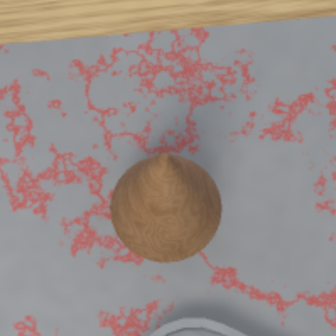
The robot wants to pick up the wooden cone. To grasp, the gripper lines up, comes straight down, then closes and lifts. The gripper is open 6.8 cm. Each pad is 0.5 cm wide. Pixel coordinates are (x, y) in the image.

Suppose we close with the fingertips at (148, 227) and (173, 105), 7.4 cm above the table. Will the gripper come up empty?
No.
